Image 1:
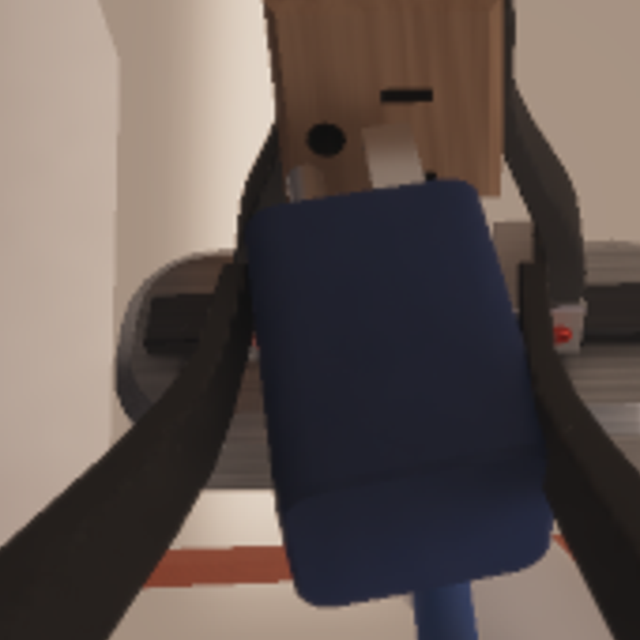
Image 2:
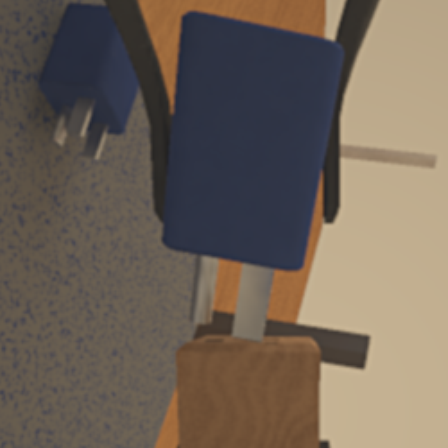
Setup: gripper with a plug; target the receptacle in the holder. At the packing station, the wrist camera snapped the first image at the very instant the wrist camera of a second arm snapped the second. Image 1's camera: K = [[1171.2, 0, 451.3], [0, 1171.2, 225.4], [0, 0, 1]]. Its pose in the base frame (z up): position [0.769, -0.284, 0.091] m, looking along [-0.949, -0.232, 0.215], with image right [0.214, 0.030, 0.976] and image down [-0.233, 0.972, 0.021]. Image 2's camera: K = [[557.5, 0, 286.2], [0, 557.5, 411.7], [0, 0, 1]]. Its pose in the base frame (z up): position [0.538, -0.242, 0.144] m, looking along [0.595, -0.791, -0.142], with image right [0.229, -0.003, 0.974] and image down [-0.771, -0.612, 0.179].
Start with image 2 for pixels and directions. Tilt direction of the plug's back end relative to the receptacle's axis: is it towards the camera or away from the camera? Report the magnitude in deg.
Towards, 13.7°
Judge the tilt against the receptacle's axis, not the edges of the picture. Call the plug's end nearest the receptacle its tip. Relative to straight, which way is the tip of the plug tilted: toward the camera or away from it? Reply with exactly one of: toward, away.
away
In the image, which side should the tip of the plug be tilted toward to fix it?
Right
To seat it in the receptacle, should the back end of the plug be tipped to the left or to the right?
left
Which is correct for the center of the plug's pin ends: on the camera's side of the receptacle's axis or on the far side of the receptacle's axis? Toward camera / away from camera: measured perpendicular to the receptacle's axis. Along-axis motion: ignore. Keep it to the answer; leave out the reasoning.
Camera's side
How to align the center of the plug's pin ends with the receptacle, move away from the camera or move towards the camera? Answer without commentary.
Away
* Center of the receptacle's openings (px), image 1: [370, 139]
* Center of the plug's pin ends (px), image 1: [348, 168]
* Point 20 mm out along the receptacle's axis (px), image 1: [363, 225]
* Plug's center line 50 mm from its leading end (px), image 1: [417, 502]
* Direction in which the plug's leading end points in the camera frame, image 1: [-0.20, -0.72, 0.66]
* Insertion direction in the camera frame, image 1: [-0.02, -0.57, 0.82]
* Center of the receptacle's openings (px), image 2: [240, 340]
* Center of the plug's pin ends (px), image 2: [226, 327]
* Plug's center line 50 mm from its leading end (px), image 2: [263, 65]
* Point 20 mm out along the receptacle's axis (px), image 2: [239, 248]
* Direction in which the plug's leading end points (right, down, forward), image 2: [-0.18, 0.90, 0.39]
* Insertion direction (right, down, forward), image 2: [0.00, 0.98, 0.18]
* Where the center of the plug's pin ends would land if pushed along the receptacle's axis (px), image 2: [226, 341]
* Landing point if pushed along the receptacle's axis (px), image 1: [350, 156]
